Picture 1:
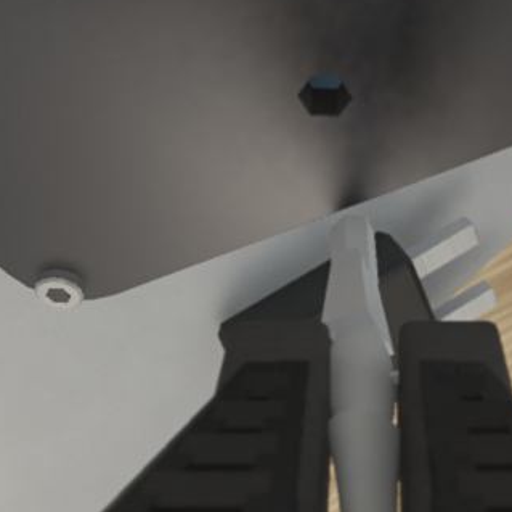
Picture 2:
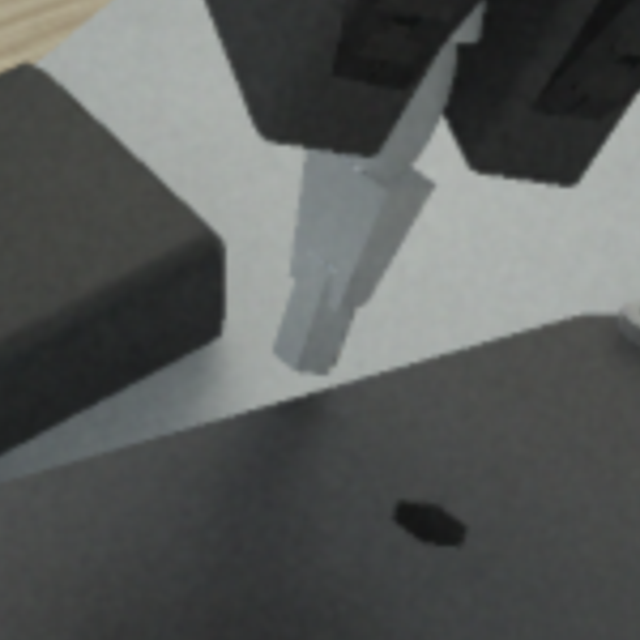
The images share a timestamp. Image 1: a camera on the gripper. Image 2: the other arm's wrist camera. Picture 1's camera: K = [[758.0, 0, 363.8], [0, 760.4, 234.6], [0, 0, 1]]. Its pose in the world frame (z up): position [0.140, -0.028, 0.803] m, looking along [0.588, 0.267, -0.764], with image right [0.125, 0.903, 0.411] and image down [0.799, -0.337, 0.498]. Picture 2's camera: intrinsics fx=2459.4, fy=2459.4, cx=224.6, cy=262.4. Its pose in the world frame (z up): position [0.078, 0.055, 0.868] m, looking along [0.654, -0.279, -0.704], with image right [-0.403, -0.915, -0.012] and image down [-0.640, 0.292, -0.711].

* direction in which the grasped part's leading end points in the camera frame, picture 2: [-0.27, 0.86, 0.43]
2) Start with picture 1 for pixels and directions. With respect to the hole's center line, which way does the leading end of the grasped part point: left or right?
left
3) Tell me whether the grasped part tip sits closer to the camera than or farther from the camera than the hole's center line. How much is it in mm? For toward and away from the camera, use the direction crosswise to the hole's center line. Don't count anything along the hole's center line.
19.2 mm farther
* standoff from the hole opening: 1.7 mm
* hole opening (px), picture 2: [429, 523]
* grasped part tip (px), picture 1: [352, 228]
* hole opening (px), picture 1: [325, 96]
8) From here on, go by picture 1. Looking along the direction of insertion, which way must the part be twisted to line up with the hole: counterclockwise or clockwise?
counterclockwise
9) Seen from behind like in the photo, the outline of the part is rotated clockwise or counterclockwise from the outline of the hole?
clockwise
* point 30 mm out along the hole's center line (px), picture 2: [577, 164]
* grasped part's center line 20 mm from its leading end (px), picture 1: [359, 354]
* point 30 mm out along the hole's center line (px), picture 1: [320, 300]
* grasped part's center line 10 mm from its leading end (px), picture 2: [341, 248]
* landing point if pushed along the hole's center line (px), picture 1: [352, 219]
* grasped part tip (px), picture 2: [304, 358]
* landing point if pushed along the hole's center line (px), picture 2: [297, 376]
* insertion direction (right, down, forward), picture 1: [-0.02, -0.71, 0.71]
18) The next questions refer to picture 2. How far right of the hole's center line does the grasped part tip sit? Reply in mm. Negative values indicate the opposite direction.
-13.3
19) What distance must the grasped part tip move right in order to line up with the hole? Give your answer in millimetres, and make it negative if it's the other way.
13.3
